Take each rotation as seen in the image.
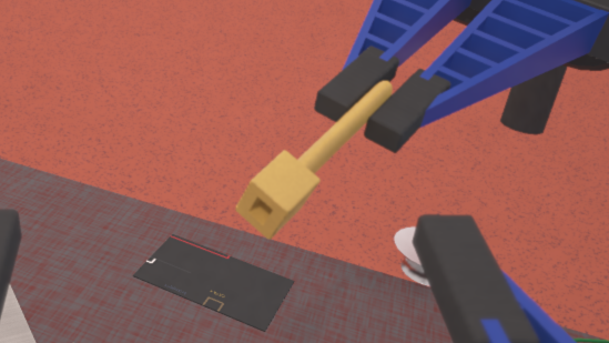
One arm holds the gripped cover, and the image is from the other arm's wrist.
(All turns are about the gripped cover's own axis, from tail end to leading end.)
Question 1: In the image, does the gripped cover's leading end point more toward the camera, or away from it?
Toward
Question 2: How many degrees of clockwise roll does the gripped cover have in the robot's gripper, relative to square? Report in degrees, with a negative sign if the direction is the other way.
15
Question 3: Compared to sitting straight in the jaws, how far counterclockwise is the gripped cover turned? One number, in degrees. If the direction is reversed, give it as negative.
-15
